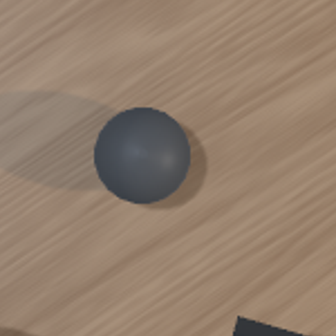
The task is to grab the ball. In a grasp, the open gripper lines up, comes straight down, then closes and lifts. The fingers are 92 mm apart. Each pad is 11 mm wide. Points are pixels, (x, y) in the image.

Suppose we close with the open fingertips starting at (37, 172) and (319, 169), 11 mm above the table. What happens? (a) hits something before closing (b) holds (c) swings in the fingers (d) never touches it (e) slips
b
